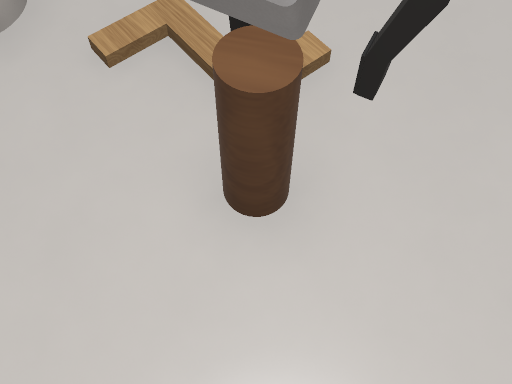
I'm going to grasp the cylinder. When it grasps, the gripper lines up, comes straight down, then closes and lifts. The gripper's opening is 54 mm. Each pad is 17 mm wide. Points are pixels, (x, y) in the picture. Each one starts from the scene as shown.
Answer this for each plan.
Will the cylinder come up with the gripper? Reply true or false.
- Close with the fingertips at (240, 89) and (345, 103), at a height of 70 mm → false
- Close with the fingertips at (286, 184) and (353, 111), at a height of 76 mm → false
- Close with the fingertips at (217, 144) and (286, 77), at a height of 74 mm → true
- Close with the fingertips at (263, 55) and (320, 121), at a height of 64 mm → false
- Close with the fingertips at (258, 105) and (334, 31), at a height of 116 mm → false
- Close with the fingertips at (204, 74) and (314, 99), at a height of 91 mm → true
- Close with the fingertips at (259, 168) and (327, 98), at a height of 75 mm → false
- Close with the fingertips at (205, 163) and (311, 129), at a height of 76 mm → false
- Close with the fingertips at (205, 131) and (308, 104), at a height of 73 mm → true
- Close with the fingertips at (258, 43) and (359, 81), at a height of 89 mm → false
